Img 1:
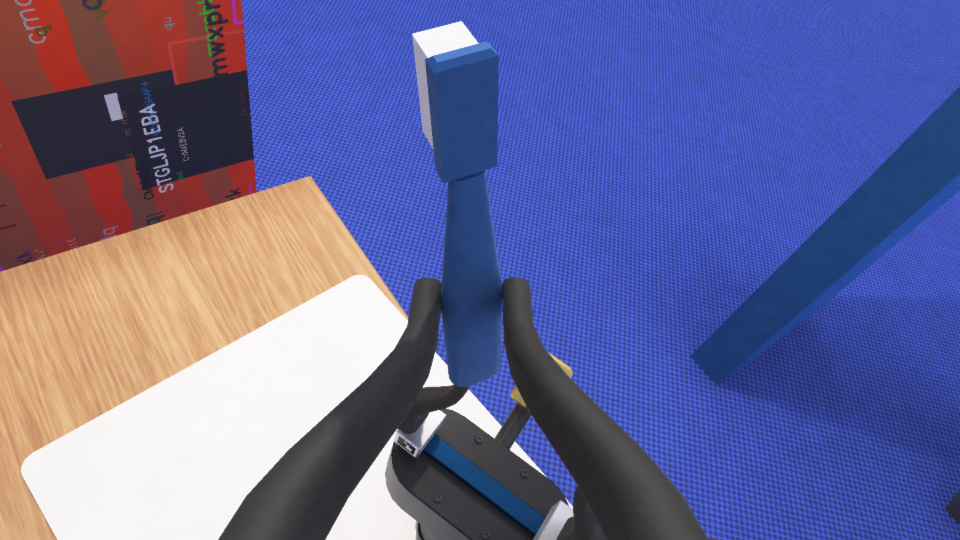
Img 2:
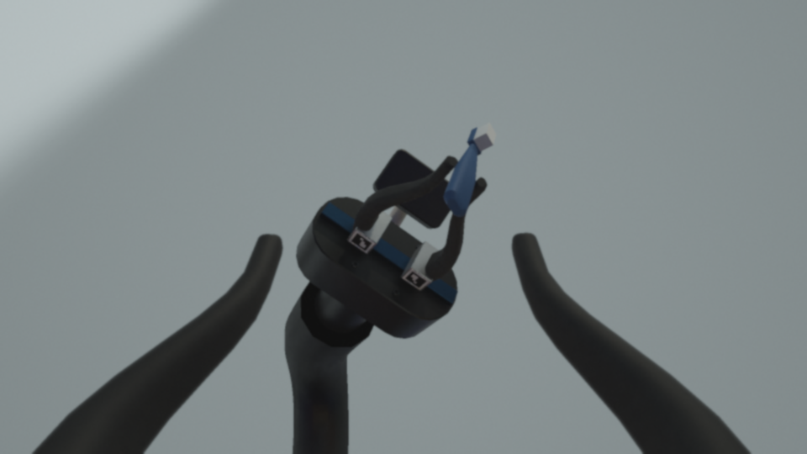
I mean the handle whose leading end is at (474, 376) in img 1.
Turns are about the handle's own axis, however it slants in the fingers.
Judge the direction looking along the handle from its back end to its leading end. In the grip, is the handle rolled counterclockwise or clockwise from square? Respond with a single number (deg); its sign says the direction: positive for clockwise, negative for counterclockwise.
-24

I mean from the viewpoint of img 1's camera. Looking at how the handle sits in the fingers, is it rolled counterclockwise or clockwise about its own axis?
counterclockwise
